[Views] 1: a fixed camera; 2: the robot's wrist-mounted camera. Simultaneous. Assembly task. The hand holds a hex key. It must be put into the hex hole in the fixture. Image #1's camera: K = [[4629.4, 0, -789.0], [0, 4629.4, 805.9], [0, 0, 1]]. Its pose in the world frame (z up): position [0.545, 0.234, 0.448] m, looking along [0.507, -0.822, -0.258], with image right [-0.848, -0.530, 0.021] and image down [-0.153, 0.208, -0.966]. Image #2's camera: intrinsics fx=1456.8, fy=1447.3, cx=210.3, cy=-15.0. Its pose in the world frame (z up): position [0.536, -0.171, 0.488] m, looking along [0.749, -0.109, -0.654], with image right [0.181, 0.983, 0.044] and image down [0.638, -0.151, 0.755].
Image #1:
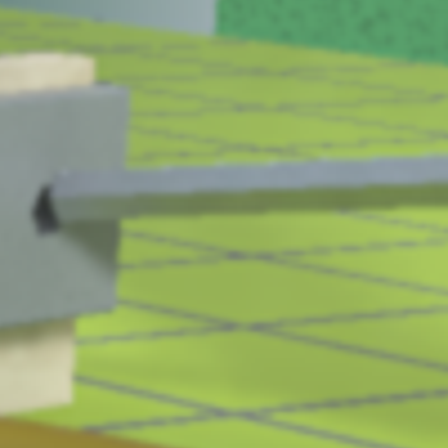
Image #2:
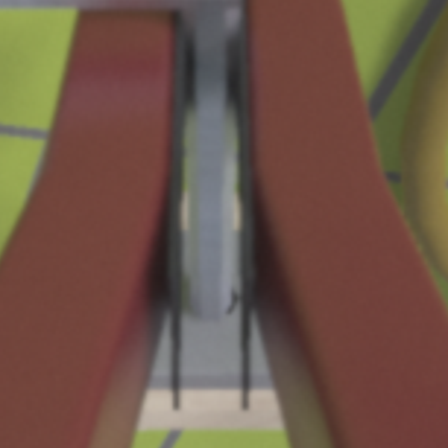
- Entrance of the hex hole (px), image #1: [49, 210]
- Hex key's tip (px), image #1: [62, 196]
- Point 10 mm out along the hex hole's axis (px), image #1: [131, 221]
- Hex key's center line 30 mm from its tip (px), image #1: [335, 185]
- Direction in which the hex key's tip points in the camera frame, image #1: [-0.74, -0.06, 0.67]
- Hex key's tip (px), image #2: [210, 305]
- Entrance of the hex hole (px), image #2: [218, 298]
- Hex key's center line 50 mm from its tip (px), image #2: [210, 141]
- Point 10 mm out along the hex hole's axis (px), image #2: [225, 261]
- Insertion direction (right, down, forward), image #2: [-0.09, 0.65, 0.75]
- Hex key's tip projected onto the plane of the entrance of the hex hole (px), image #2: [210, 306]
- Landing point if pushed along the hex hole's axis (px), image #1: [57, 195]
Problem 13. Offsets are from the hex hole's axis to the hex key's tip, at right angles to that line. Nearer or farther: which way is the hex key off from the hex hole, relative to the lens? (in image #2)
Nearer
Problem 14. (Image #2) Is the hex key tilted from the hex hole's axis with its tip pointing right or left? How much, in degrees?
Right, 3.5°
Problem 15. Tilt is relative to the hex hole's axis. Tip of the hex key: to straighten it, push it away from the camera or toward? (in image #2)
Toward
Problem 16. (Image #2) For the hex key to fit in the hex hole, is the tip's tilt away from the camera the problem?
Yes
